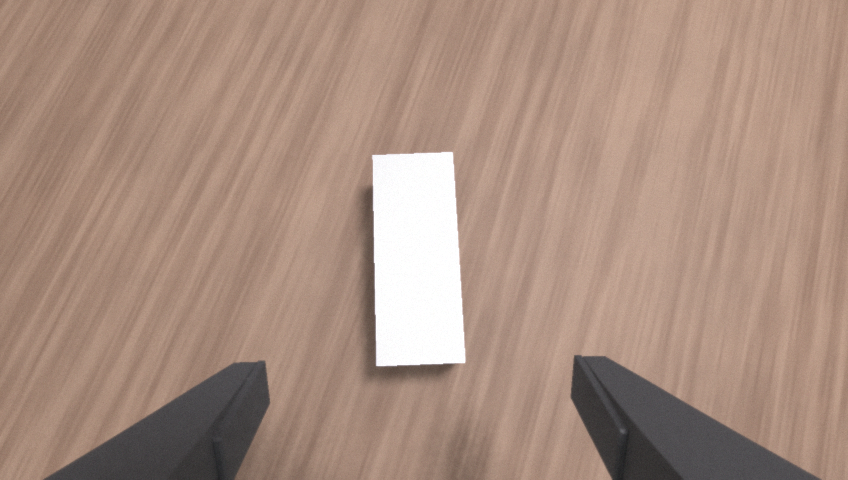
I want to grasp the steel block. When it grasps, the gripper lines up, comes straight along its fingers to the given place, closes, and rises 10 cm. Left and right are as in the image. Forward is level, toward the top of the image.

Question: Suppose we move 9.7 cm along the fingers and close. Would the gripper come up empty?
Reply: No.
